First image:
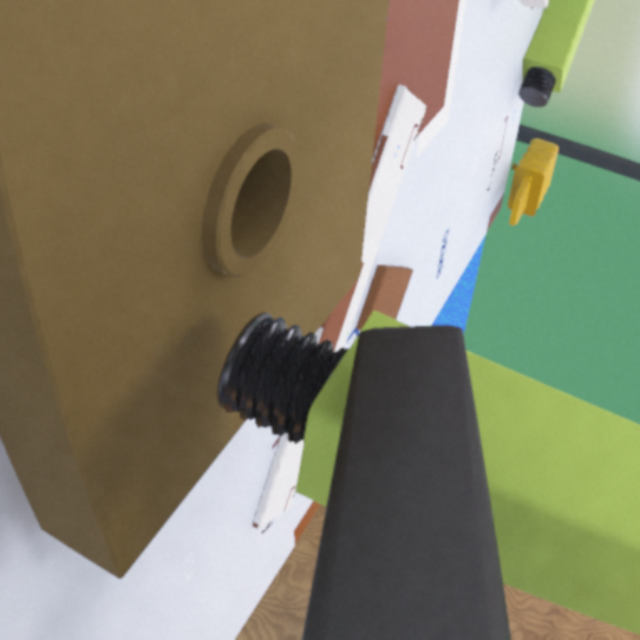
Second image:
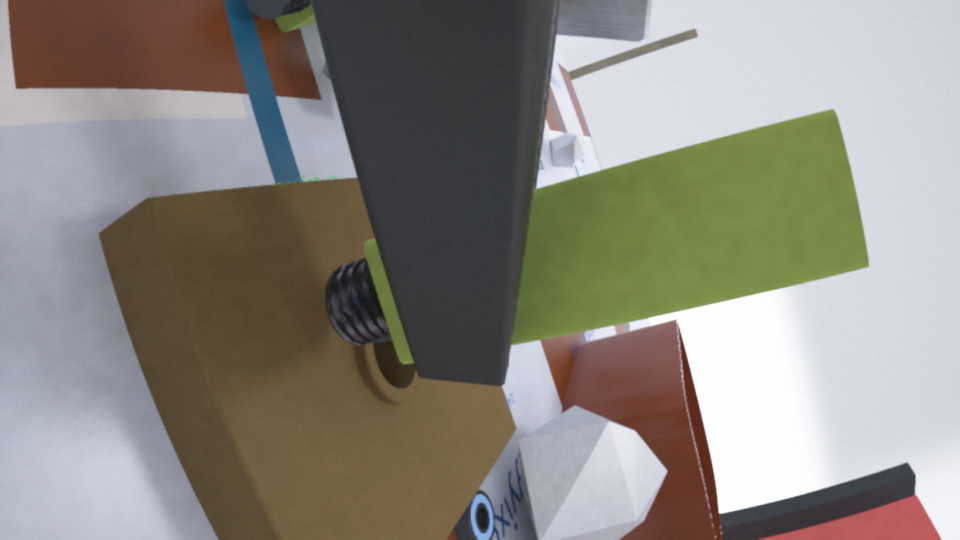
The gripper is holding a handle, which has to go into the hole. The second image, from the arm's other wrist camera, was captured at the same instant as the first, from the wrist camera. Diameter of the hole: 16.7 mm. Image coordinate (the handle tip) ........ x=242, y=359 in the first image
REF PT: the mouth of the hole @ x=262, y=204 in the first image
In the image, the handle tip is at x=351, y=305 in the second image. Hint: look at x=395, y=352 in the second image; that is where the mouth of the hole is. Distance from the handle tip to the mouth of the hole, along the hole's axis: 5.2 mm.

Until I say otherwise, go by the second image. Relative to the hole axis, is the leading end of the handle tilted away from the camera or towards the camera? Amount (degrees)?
away, 5°
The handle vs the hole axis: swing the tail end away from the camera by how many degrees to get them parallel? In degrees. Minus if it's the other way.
5
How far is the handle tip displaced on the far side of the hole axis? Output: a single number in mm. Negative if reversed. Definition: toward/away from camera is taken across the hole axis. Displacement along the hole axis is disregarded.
-19
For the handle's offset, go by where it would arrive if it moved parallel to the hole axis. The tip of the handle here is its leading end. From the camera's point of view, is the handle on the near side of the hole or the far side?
The near side.
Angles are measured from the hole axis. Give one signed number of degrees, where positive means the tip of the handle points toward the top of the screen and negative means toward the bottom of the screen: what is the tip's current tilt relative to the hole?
3
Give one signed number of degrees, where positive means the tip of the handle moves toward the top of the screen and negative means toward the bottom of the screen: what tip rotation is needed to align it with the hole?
-3
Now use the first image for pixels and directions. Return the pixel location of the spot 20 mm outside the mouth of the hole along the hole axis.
x=387, y=248
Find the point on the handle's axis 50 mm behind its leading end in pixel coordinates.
x=566, y=503
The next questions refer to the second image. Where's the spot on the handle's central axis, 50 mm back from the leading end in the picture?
x=609, y=241
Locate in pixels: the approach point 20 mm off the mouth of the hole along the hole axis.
x=475, y=332
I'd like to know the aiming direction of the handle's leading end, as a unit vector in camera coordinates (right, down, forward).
[-0.87, 0.22, 0.45]
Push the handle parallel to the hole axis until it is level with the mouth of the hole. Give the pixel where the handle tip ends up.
x=331, y=311
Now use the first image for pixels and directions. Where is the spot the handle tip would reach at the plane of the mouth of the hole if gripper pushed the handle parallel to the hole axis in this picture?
x=213, y=346
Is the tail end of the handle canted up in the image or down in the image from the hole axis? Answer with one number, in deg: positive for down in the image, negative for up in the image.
2
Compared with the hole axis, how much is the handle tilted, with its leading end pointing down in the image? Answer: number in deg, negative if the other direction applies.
-2
